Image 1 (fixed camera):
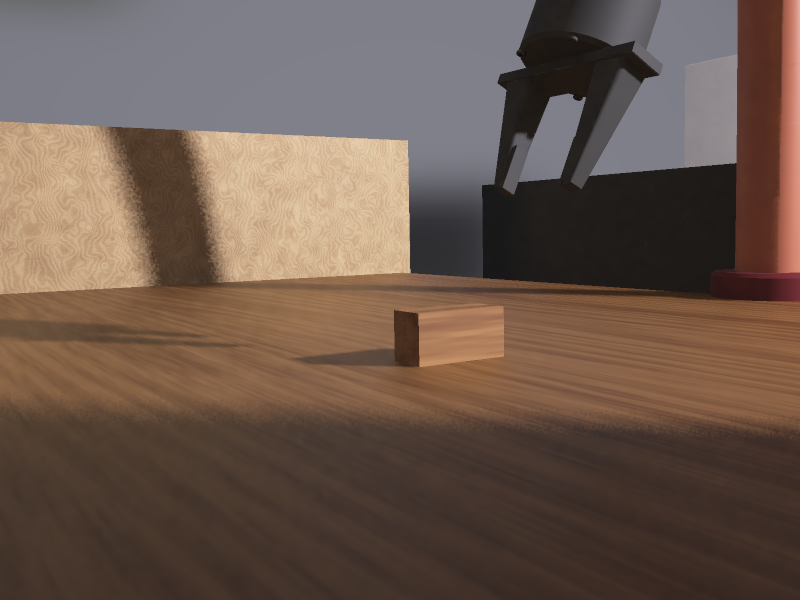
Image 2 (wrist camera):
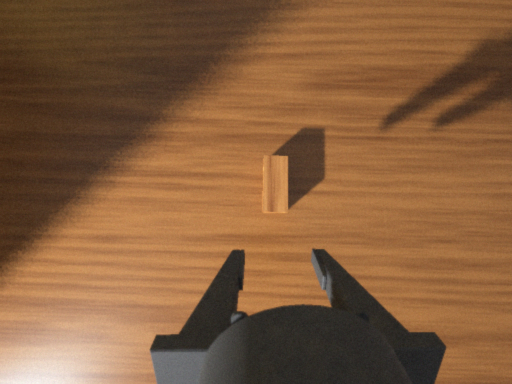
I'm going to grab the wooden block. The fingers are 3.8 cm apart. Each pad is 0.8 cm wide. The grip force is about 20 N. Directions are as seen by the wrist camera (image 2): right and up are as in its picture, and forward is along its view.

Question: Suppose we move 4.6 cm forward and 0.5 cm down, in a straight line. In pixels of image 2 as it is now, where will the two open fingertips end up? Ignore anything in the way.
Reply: (247, 245) and (297, 245)

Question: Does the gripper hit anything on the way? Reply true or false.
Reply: false

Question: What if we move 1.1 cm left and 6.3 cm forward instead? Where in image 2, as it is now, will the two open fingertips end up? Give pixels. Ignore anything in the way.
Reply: (234, 235) and (280, 234)

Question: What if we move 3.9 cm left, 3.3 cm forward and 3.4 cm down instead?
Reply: (193, 290) and (246, 289)

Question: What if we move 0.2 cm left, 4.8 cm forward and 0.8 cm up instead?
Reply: (244, 228) and (293, 227)

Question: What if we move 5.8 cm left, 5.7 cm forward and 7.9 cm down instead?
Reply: (177, 333) and (223, 333)

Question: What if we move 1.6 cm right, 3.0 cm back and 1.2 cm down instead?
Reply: (277, 300) and (362, 299)

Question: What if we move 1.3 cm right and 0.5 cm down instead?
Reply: (266, 263) and (333, 262)

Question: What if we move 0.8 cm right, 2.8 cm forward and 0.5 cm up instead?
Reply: (257, 237) and (312, 237)

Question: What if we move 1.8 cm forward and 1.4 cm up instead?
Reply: (246, 226) and (304, 225)
